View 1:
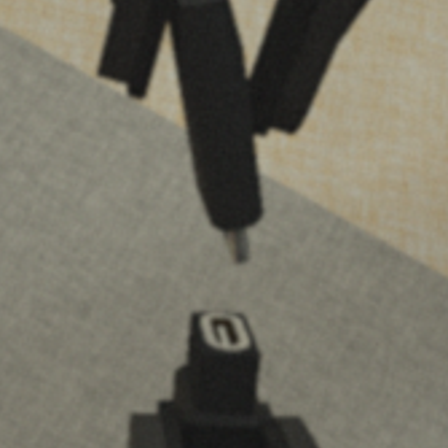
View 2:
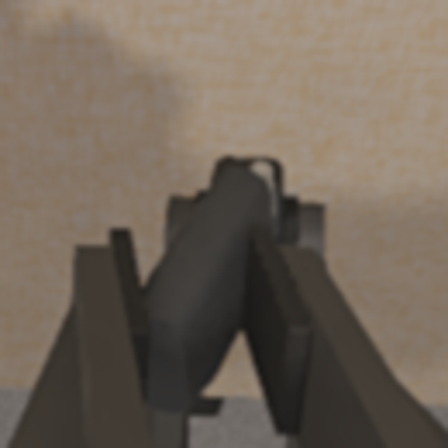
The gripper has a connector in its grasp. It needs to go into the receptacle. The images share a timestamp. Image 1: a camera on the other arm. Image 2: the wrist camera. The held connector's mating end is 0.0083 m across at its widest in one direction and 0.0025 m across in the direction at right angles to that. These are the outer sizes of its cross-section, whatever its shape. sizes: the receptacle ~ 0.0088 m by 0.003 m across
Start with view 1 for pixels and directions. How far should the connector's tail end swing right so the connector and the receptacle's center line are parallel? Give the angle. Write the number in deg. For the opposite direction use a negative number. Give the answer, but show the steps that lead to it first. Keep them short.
Tip at (236, 247)
30 mm back along its center line: (202, 24)
If it were straight, that would be at (261, 3)
The difference has a component of 54.3 px left
At about 8.76 px/mm, that's 54.3 / 8.76 = 6.2 mm
Its tail end leans asin(6.2 / 30) = 12° that way, so its tip points right
Final answer: 12
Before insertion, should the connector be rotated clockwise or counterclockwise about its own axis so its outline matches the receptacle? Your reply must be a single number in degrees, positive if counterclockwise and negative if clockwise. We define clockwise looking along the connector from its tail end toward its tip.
-4
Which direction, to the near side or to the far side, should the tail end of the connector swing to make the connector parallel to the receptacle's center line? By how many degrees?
18° to the far side
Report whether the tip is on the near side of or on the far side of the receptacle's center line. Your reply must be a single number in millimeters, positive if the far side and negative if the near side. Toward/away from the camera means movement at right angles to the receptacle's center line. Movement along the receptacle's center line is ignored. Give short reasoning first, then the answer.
View 1: tip at (236, 247), receptacle at (224, 330)
View 2: tip at (264, 190), receptacle at (241, 261)
Let g be the gap along the axis, d the offset away from view 1's camera, and s the offset to the right in view 1
s ≈ 0.4 mm
In view 1 it looks 11.0 mm out along the axis: 0.92 g + 0.39 d = 11.0
In view 2 it looks -8.6 mm out along the axis: 0.32 g - 0.94 d + 0.11 s = -8.6
Solving: g = 7.0 mm, d = 11.6 mm
Final answer: 11.6
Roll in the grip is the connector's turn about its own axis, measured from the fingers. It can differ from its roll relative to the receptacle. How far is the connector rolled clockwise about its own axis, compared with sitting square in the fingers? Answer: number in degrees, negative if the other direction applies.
-11
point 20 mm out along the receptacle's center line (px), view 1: (240, 169)
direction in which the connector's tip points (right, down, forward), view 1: [0.16, 0.74, 0.66]
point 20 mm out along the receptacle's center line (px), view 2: (234, 319)
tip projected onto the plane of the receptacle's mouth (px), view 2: (265, 175)
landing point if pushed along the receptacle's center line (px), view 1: (231, 297)
